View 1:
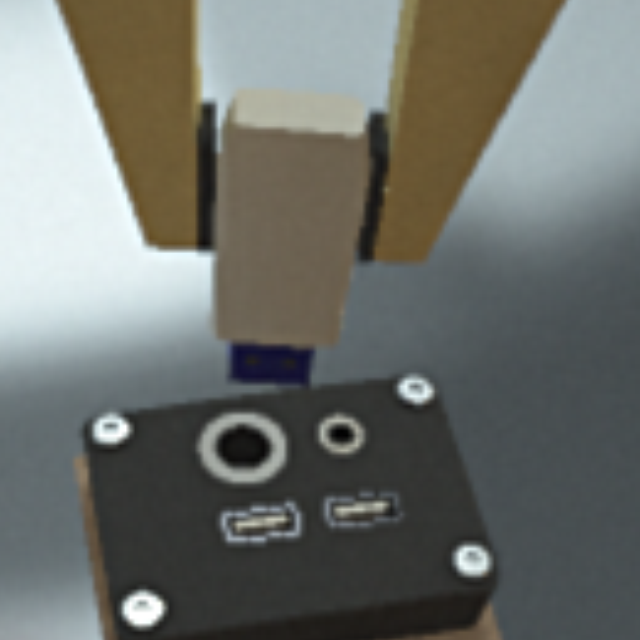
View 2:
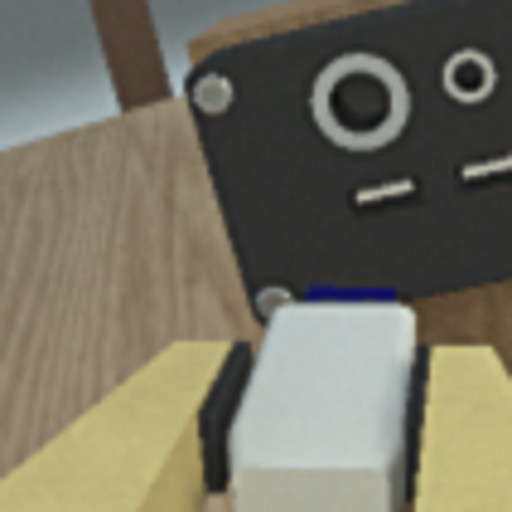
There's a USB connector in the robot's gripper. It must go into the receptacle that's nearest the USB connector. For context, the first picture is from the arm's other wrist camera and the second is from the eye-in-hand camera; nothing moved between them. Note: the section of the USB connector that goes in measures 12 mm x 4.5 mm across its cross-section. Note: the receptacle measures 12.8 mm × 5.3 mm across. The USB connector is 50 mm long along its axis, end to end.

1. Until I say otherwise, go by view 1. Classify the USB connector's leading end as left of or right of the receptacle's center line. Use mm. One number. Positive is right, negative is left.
-1
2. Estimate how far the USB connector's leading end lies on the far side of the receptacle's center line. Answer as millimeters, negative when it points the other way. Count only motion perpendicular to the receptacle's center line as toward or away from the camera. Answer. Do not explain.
-1
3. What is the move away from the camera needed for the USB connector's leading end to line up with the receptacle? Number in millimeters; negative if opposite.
1
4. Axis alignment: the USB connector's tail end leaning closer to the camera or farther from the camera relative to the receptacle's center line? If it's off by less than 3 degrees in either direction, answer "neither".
neither
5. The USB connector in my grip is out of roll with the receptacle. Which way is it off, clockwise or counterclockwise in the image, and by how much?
Clockwise, by 13.4°.
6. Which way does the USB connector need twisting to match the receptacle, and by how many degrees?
Counterclockwise, 13.4°
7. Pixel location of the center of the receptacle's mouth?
[262, 523]
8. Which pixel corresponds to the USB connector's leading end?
[268, 374]
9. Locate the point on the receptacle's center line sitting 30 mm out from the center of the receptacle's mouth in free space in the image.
[271, 428]
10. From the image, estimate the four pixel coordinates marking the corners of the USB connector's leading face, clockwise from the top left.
[228, 360], [308, 365], [308, 388], [227, 383]
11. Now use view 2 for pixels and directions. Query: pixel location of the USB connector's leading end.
[352, 301]
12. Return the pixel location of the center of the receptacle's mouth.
[385, 198]
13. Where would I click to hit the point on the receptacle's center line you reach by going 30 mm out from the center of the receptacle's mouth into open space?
[370, 259]
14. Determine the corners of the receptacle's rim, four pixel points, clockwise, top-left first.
[346, 191], [417, 175], [424, 204], [354, 220]
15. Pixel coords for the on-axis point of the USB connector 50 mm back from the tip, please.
[311, 502]
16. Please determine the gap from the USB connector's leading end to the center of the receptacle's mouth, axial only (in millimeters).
45 mm
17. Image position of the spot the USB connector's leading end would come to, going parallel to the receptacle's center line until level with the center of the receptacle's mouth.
[378, 201]
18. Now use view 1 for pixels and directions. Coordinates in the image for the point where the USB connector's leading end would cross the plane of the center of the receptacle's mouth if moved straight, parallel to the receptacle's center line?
[255, 526]
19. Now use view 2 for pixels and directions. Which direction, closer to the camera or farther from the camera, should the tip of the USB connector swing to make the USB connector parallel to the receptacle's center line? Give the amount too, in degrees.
closer, 0.6 degrees
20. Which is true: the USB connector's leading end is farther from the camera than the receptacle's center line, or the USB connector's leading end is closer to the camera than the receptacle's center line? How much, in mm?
farther, 1 mm
